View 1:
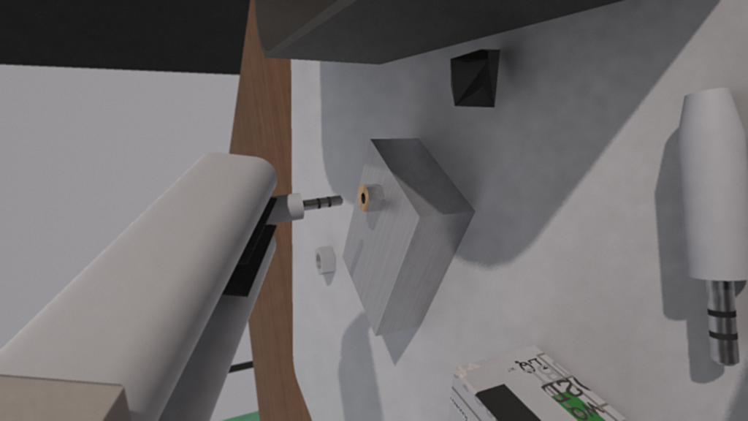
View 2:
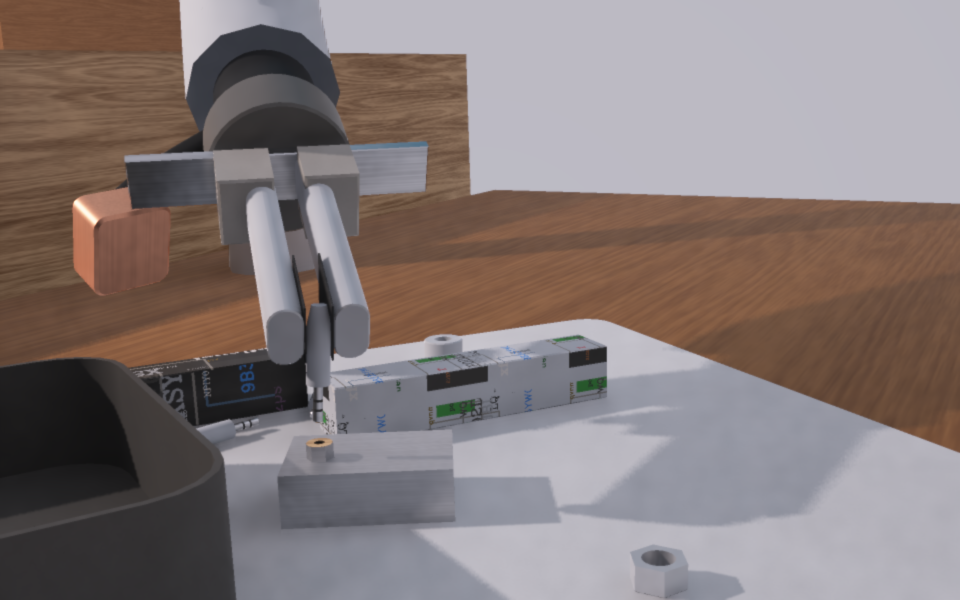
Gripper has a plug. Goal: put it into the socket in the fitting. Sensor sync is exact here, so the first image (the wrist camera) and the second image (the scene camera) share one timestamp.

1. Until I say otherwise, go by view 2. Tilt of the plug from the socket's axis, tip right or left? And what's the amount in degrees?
left, 4°
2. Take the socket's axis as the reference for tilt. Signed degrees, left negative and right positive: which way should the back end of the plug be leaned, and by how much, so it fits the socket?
-4°
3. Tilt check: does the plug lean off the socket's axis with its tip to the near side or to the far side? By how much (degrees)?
near side, 1°
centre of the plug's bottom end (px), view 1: (341, 199)
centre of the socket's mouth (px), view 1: (363, 198)
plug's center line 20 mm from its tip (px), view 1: (281, 208)
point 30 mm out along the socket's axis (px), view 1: (274, 205)
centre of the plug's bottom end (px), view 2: (318, 421)
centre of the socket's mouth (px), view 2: (319, 442)
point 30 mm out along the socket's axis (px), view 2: (314, 362)
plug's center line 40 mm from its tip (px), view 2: (318, 312)
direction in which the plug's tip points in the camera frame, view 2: [-0.04, 0.98, 0.19]
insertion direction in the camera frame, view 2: [0.03, 0.98, 0.21]
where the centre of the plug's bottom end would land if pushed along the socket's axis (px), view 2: (319, 442)
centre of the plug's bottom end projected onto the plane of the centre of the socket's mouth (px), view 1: (363, 198)
